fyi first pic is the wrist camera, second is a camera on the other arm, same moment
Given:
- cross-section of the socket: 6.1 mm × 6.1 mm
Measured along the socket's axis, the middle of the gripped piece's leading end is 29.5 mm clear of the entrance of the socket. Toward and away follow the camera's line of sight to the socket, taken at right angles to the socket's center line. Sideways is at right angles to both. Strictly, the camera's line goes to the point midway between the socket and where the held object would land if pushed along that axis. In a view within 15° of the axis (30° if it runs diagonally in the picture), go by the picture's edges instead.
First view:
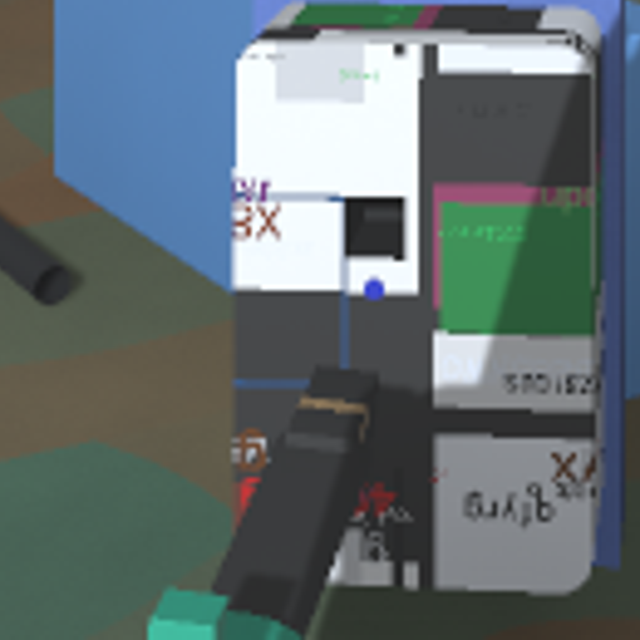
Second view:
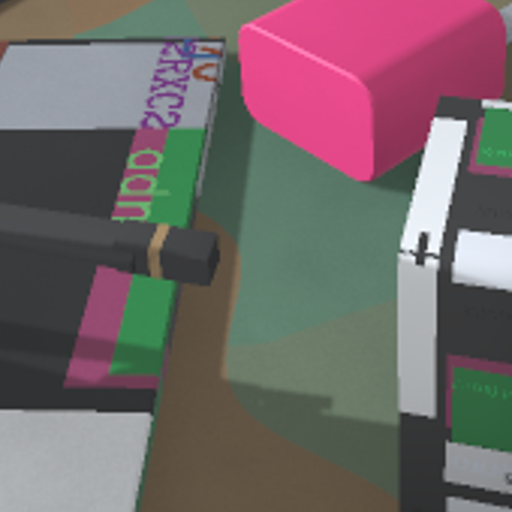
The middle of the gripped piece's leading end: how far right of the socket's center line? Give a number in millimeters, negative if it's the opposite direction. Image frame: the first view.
4
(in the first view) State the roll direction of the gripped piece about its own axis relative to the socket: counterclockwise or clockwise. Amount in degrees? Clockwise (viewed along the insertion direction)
6 degrees clockwise
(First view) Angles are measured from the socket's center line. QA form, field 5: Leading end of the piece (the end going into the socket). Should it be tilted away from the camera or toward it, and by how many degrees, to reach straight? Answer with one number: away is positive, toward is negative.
-3°
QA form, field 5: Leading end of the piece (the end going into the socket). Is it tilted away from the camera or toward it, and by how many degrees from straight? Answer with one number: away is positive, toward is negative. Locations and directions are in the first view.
3°
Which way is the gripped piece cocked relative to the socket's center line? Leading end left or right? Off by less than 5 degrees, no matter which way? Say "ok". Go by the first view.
ok
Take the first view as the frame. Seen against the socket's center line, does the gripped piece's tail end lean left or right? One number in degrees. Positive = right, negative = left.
0
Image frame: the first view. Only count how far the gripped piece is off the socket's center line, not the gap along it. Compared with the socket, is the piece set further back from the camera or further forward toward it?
Further back
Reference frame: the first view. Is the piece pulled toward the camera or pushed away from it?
pushed
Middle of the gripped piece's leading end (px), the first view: x=345, y=400
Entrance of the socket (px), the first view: x=374, y=227
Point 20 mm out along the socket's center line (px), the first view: x=335, y=308
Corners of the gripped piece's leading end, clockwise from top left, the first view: x=317, y=363, x=380, y=371, x=373, y=436, x=310, y=428
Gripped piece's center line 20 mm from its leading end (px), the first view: x=302, y=505
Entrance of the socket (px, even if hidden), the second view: x=425, y=255
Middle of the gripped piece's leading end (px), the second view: x=214, y=260
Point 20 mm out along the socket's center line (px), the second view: x=282, y=235
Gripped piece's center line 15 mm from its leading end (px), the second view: x=114, y=243
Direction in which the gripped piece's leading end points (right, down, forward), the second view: [0.97, 0.11, -0.24]
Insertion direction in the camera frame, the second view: [0.96, 0.08, -0.28]
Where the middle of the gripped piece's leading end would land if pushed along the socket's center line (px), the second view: x=422, y=290
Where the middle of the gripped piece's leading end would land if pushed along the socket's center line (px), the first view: x=401, y=268
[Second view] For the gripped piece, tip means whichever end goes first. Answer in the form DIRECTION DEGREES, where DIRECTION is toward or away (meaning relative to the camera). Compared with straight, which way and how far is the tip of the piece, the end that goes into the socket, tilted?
away 3
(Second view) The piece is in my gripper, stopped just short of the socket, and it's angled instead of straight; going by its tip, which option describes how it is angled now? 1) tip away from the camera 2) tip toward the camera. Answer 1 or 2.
1
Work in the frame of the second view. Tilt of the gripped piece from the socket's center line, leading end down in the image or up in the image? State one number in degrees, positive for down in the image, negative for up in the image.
1
